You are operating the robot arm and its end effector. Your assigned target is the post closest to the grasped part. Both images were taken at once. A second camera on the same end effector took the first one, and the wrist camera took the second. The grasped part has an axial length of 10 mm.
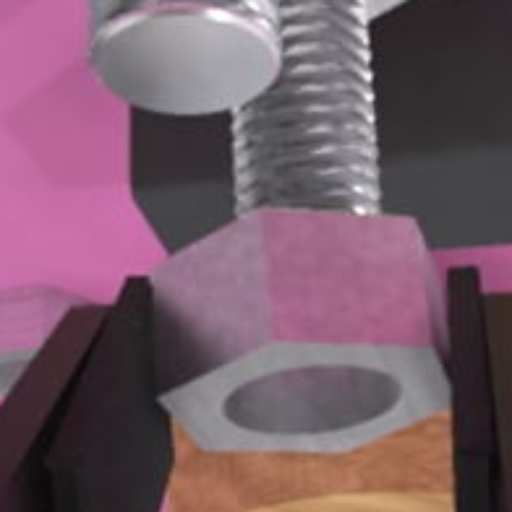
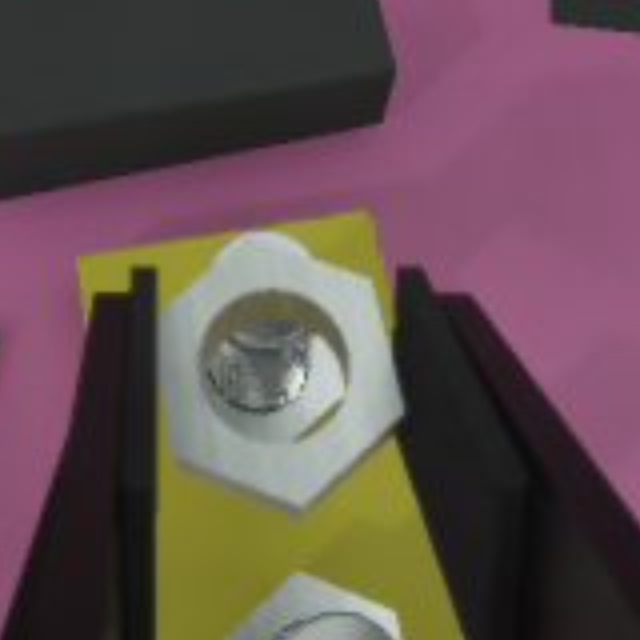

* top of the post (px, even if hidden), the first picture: (313, 298)
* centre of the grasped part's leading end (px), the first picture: (298, 273)
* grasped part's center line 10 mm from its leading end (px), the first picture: (312, 398)
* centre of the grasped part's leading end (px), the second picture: (275, 390)
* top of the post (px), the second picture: (265, 284)
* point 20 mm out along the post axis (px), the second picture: (271, 213)
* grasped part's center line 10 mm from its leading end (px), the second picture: (273, 364)
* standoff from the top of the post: 3.0 mm
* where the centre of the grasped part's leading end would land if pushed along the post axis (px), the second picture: (274, 396)
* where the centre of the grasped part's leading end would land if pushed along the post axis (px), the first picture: (296, 237)
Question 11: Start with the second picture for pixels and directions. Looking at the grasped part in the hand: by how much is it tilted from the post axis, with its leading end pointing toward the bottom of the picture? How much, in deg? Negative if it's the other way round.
0
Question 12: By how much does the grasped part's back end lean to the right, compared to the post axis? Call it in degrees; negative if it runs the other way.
-3
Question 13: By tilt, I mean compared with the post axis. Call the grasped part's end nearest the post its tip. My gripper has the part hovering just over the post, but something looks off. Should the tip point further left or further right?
Further left.
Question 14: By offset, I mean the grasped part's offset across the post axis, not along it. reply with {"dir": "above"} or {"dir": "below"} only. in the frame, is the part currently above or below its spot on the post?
{"dir": "below"}
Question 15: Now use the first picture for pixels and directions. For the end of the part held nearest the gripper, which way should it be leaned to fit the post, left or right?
left
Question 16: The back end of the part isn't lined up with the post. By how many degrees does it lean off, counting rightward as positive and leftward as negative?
+3°
